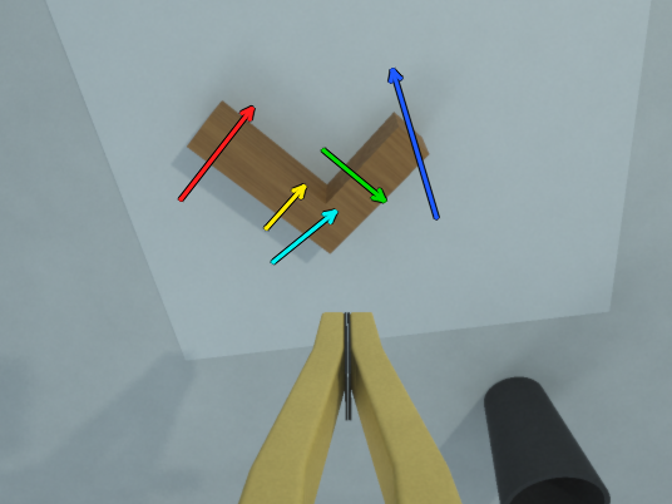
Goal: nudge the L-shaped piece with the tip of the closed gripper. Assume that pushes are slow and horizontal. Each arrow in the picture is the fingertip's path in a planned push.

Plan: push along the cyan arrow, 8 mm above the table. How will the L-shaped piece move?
It slides, and turns counterclockwise by about 25° (seen from above).
